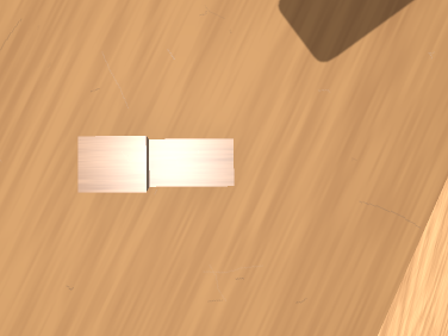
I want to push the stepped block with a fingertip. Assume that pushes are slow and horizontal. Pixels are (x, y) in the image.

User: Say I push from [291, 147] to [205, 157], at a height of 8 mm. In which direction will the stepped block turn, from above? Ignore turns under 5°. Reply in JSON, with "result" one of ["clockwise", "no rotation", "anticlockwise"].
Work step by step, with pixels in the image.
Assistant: In the image, it goes mostly left.
The center of mass is at [135, 163].
The push's line passes through the center of mass.
Pushing left, through the center of mass, slides it with almost no turn.
Answer: {"result": "no rotation"}
